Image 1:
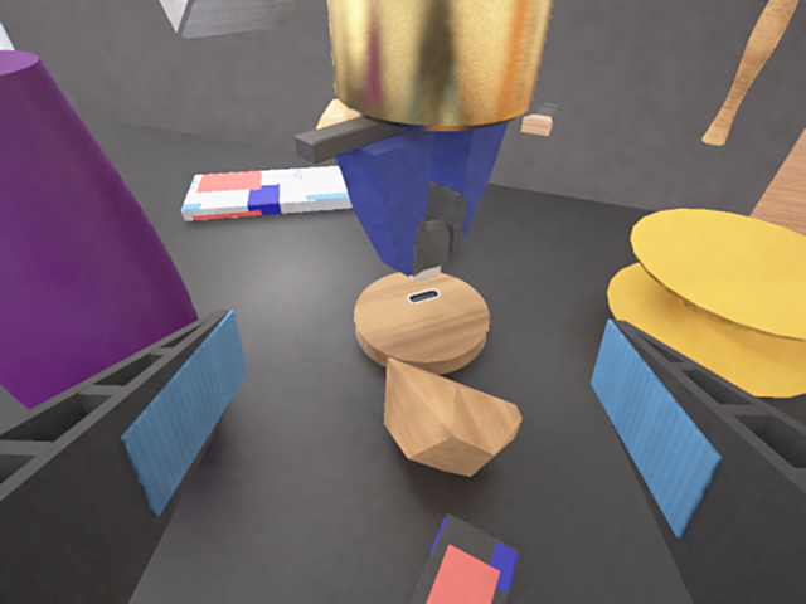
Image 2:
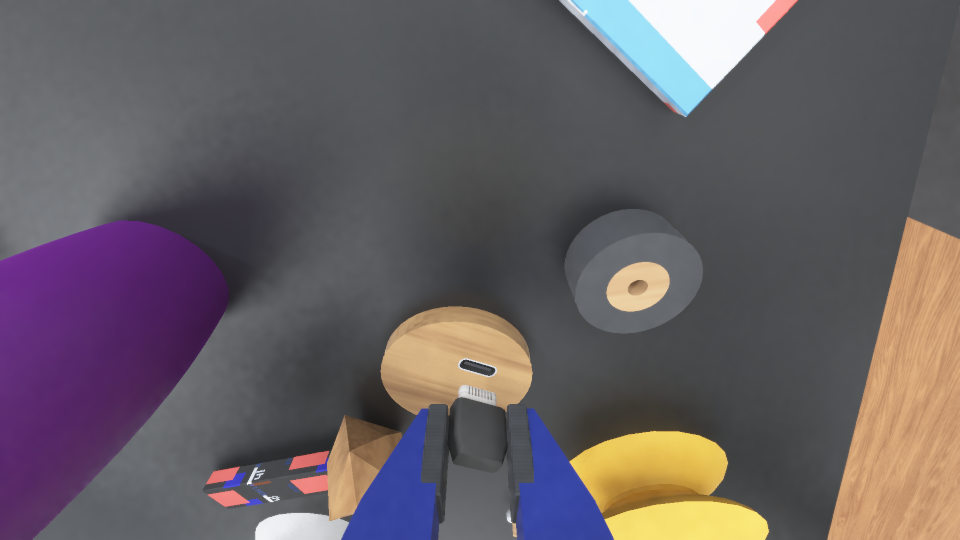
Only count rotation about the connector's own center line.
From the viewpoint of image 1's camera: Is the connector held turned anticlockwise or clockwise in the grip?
clockwise
